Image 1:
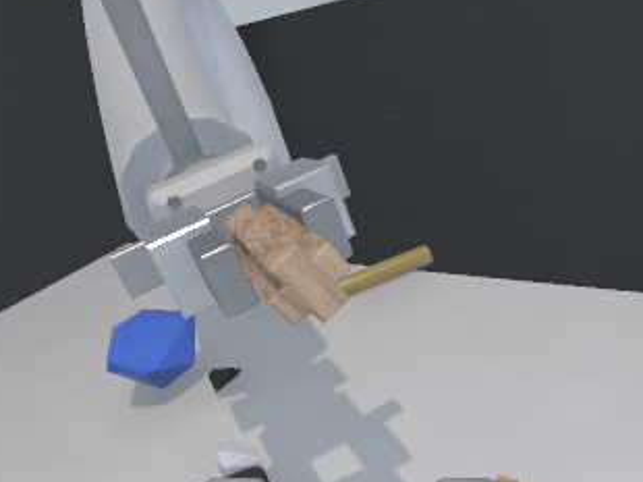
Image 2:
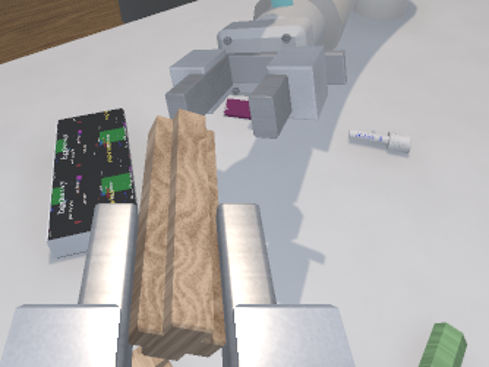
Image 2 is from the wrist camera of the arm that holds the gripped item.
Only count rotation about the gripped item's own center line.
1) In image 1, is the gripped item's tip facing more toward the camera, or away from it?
Toward
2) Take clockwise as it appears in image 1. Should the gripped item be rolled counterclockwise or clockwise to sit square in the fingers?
Clockwise
